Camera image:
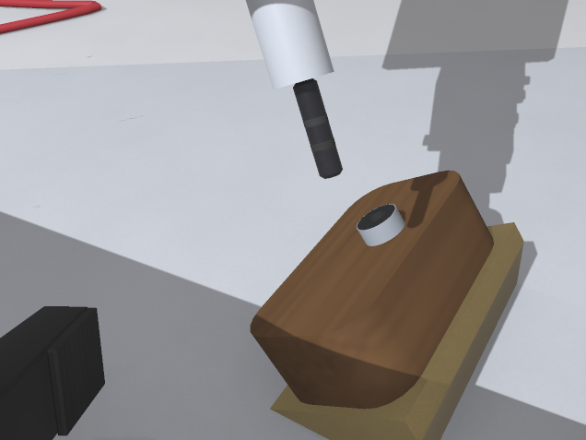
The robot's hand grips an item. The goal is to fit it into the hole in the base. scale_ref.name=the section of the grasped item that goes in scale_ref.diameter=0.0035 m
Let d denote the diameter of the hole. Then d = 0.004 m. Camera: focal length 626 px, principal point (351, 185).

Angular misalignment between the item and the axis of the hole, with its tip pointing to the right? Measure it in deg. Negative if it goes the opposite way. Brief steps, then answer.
Tip at (332, 175)
20 mm back along its center line: (290, 37)
If it were straight, that would be at (257, 52)
The difference has a component of 35.9 px to the right
At about 7.4 px/mm, that's 35.9 / 7.4 = 4.9 mm
Its back end leans asin(4.9 / 20) = 14° that way, so its tip points to the left
=> -14
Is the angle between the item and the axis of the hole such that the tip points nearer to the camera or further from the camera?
nearer
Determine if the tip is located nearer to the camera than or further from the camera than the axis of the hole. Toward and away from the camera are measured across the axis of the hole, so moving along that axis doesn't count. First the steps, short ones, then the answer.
Tip at (332, 175), hole at (376, 217)
Gap along the axis ≈ 20.3 mm
Pushed straight in, it lands at (397, 285)
Its miss has a component of 68.8 px nearer to the camera
Scale that way ≈ 2.33 px/mm
Offset = 68.8 / 2.33 = 29.5 mm
=> nearer
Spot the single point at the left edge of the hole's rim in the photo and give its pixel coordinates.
(367, 222)
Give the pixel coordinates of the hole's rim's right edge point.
(384, 211)
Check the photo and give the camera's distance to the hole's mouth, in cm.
12.4 cm
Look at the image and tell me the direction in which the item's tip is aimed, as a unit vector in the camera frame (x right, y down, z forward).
[0.28, 0.94, 0.19]
